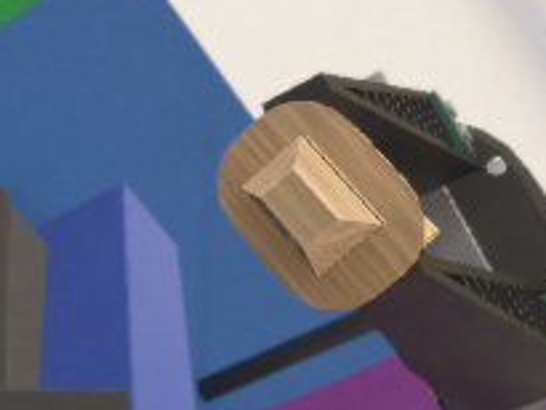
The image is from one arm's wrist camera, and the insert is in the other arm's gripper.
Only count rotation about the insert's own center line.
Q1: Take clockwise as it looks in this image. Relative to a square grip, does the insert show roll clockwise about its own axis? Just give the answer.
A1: no

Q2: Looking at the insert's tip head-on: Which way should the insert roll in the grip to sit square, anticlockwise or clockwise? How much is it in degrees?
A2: 14° clockwise

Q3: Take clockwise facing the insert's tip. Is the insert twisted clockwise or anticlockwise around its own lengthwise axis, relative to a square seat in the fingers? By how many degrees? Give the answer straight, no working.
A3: 14° anticlockwise

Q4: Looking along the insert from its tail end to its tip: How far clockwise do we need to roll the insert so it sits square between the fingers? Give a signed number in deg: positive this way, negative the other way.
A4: -14
